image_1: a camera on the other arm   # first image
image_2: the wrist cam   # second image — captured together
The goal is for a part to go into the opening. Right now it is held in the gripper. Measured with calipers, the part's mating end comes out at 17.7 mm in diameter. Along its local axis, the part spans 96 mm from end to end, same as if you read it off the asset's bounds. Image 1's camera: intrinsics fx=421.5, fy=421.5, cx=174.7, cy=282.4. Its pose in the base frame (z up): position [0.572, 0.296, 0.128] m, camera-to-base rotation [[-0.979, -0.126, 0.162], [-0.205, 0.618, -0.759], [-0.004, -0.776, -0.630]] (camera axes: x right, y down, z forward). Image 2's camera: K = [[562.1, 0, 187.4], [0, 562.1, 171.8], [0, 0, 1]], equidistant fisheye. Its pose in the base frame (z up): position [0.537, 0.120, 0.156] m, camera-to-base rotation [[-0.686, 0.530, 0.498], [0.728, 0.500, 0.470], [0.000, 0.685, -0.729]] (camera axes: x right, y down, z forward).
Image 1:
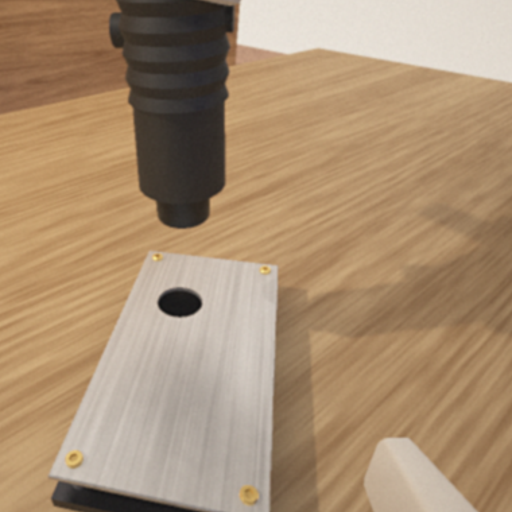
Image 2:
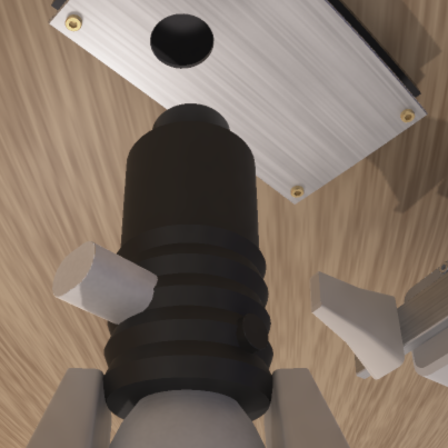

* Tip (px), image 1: (183, 215)
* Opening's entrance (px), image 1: (179, 301)
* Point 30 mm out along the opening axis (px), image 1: (180, 238)
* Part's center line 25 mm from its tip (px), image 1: (180, 141)
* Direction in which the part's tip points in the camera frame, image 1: [0.05, 0.76, 0.64]
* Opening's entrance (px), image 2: (182, 41)
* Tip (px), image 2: (191, 131)
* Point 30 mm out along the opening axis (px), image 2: (180, 104)
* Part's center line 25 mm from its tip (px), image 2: (190, 217)
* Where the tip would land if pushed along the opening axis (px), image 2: (190, 42)
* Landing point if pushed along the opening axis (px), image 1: (182, 305)
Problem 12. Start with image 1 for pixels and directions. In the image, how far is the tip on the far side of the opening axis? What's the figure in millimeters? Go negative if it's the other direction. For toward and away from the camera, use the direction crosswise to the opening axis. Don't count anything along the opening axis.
-2.1
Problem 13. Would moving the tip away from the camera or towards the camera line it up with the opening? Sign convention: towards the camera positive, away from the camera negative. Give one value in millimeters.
-2.1
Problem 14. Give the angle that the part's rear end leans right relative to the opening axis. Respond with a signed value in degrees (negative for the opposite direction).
-3
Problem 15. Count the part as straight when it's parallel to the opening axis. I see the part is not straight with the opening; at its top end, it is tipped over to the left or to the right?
It is tipped to the left.
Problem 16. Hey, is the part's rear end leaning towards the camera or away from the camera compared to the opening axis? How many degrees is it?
Towards, 1°
